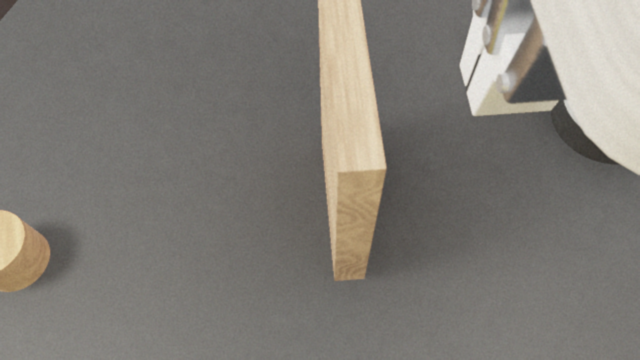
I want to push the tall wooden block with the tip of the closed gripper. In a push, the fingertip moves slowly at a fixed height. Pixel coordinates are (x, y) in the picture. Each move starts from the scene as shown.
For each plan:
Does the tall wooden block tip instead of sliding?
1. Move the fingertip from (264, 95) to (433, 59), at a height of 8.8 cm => Yes
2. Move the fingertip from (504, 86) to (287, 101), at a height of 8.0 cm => Yes
